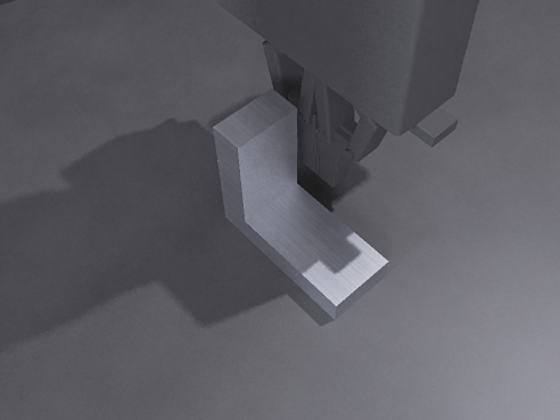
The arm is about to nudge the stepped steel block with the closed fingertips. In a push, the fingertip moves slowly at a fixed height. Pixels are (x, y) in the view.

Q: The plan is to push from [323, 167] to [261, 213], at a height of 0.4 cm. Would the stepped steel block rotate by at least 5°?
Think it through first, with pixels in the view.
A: In the view, it goes mostly left.
The center of mass is at [283, 202]. Projected to the push's height, it's at [283, 223].
The push's line passes above the center of mass.
Pushing left, above the center of mass, turns it counterclockwise.
Answer: Yes.
